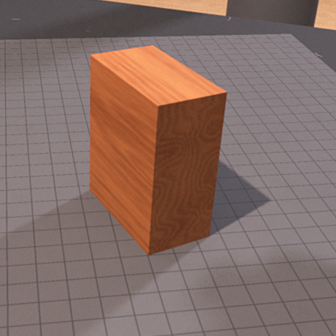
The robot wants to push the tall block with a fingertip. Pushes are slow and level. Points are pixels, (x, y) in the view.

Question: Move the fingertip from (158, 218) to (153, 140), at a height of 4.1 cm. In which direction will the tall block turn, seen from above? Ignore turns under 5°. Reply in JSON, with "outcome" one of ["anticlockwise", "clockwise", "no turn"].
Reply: {"outcome": "no turn"}
